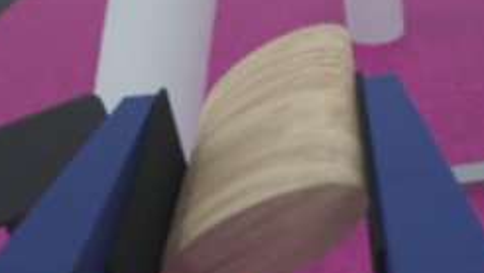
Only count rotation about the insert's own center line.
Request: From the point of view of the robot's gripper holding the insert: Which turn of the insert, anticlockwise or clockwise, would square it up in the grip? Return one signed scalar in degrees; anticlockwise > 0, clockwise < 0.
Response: -29.8
